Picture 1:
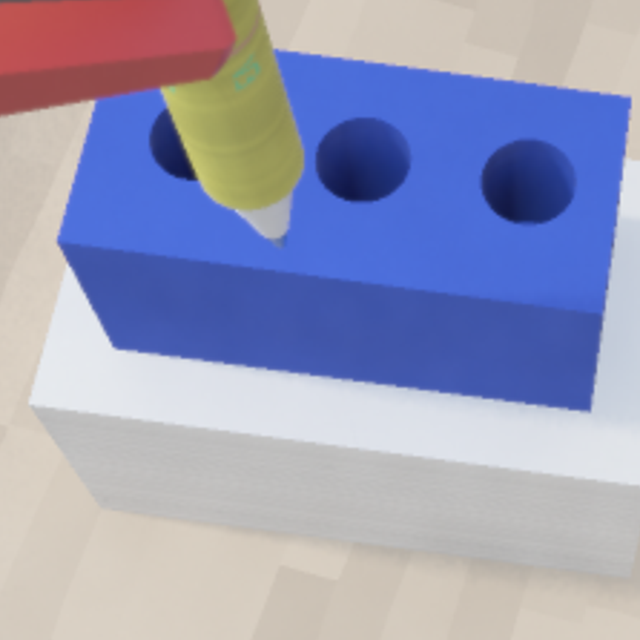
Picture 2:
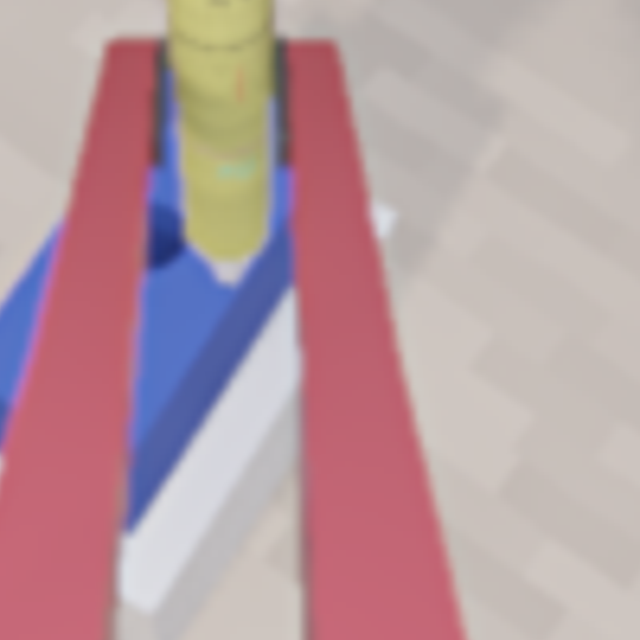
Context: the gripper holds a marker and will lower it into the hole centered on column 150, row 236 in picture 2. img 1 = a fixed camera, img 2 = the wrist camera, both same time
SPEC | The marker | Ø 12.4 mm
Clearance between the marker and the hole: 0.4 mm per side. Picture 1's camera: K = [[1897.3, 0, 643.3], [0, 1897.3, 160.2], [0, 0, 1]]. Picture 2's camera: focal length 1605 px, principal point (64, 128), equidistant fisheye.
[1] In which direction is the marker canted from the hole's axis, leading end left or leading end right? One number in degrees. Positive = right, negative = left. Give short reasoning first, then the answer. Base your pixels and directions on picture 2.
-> Leading end at (229, 286)
50 mm back along its center line: (224, 138)
If it were straight, that would be at (232, 127)
The difference has a component of 8.1 px left
At about 7.58 px/mm, that's 8.1 / 7.58 = 1.1 mm
Its top leans asin(1.1 / 50) = 1° that way, so its leading end points right
Answer: +1

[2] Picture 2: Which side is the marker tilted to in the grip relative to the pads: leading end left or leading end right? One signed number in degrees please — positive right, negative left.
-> +1

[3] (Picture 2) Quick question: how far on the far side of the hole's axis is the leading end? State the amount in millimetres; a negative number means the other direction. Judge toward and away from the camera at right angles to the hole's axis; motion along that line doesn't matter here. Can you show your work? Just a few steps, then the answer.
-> Picture 2: leading end at (229, 286), hole at (150, 236)
Picture 1: leading end at (280, 244), hole at (363, 159)
Let g be the gap along the axis, d the offset away from picture 2's camera, and s the offset to the right in picture 2
s ≈ 12.7 mm
In picture 2 it looks -9.0 mm out along the axis: 0.45 g + 0.89 d - 0.05 s = -9.0
In picture 1 it looks -12.0 mm across the axis (right is positive): 0.97 d + 0.24 s = -12.0
Solving: g = 12.1 mm, d = -15.5 mm
Answer: -15.5

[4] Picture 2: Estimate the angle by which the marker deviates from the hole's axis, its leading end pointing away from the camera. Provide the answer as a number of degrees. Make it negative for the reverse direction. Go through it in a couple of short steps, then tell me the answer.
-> Leading end at (229, 286)
50 mm back along its center line: (224, 138)
If it were straight, that would be at (232, 127)
The difference has a component of 10.4 px towards the camera
At about 6.56 px/mm, that's 10.4 / 6.56 = 1.6 mm
Its top leans asin(1.6 / 50) = 2° that way, so its leading end points away from the camera
Answer: +2
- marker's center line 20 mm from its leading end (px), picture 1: (255, 175)
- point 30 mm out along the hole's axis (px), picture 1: (346, 51)
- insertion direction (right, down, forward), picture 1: [-0.06, 0.44, 0.89]
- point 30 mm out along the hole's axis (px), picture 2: (143, 149)
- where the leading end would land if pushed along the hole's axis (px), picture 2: (228, 317)
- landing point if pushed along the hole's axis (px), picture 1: (290, 280)

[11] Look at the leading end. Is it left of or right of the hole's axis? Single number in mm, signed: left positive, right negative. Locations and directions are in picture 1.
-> +12.8

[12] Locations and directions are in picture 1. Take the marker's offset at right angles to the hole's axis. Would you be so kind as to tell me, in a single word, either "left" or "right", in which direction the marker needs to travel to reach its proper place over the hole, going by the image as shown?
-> right
